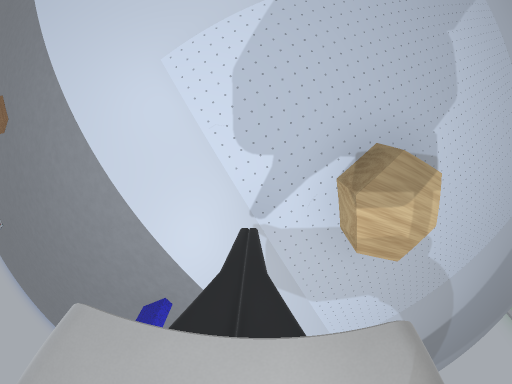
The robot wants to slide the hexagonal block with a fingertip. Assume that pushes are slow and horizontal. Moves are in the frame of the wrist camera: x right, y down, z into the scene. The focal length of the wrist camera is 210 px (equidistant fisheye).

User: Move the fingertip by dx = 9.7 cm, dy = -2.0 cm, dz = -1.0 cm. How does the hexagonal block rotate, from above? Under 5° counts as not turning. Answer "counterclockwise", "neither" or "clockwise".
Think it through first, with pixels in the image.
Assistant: The push goes from [249, 231] to [374, 204].
In the image, it goes mostly right.
The center of mass is at [390, 203]. Projected to the push's height, it's at [386, 199].
The push's line passes through the center of mass.
Pushing right, through the center of mass, slides it with almost no turn.
Answer: neither
